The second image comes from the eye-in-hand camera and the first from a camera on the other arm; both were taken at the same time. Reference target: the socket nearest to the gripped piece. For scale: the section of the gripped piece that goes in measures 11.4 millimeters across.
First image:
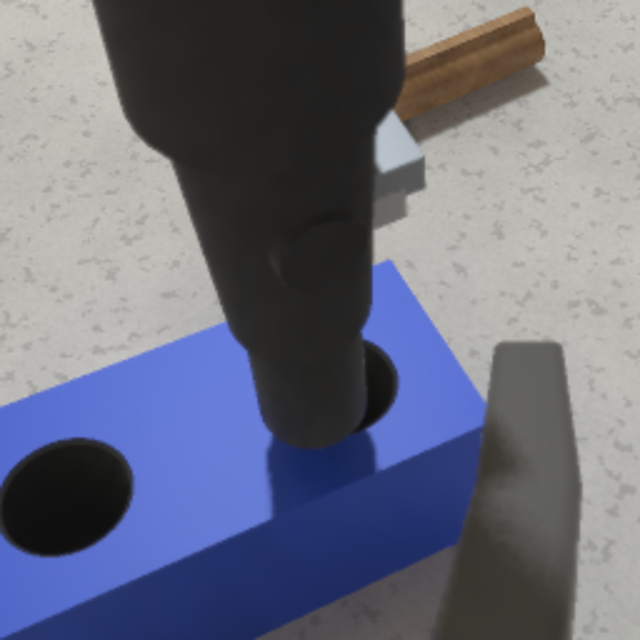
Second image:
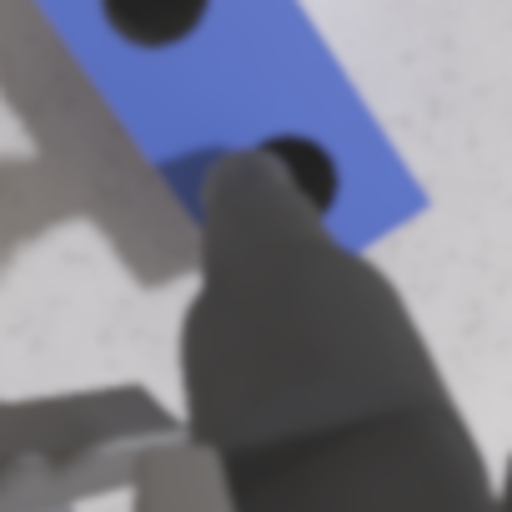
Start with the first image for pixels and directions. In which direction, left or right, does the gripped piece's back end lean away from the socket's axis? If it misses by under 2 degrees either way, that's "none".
none
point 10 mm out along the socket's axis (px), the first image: (331, 326)
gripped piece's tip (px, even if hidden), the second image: (246, 189)

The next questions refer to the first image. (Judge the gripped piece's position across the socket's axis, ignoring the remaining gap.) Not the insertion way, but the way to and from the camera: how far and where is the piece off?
5 mm too close to the camera
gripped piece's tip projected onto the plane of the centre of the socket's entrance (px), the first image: (316, 427)
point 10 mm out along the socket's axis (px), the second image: (303, 210)
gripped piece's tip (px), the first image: (314, 403)

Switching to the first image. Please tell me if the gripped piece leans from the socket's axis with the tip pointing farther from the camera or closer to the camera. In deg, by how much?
farther, 4.9 degrees

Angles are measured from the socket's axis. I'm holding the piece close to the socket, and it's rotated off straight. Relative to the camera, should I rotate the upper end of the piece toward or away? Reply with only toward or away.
away
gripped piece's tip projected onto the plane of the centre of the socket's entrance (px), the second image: (240, 179)
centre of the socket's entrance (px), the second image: (285, 185)
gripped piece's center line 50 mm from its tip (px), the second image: (296, 353)
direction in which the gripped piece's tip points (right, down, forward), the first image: [0.01, 0.69, 0.73]
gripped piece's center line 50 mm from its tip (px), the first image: (261, 59)
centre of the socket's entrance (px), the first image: (335, 384)

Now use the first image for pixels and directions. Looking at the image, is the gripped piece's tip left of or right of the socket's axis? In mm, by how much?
left, 3 mm

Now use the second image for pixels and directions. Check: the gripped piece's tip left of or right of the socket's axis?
left

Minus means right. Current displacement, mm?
6 mm
